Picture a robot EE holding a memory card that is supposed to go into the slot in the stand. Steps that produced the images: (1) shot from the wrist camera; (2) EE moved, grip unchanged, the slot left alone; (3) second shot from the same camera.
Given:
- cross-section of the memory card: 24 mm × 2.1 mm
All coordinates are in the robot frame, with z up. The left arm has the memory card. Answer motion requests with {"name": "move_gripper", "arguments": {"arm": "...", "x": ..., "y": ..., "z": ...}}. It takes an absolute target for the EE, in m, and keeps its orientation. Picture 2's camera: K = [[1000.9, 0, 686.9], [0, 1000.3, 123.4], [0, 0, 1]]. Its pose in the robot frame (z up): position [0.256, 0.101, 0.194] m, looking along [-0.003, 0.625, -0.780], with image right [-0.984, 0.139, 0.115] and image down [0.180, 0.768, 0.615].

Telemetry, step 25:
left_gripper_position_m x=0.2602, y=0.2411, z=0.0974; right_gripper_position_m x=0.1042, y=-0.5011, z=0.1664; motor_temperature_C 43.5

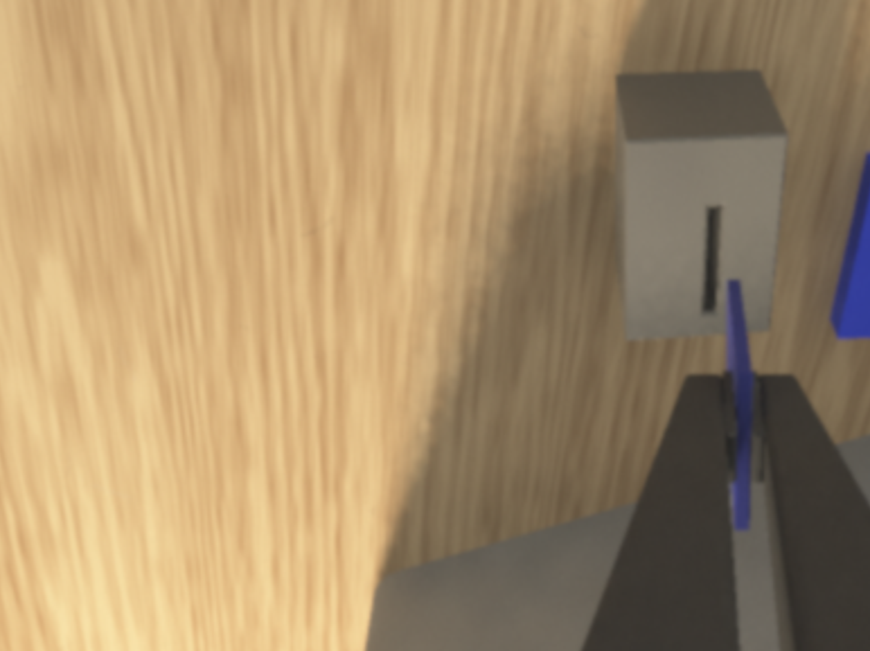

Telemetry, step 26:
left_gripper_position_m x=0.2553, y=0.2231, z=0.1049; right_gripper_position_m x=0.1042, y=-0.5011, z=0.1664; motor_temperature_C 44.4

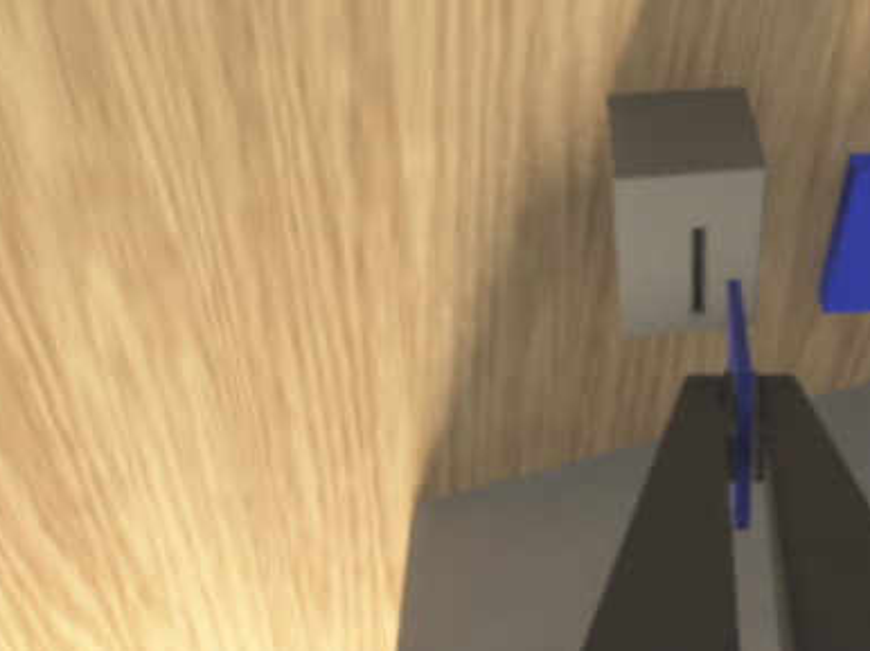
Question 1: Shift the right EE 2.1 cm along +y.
{"name": "move_gripper", "arguments": {"arm": "right", "x": 0.1042, "y": -0.4801, "z": 0.1664}}
